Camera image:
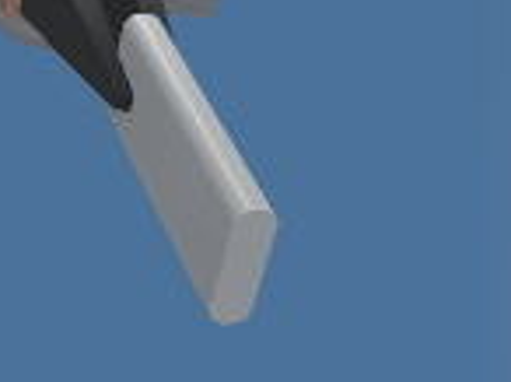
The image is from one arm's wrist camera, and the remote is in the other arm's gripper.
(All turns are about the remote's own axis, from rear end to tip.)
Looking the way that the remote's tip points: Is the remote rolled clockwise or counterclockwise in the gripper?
Clockwise

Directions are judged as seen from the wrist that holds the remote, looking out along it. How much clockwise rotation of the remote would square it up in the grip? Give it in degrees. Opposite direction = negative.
-4

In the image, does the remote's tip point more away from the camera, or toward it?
Toward
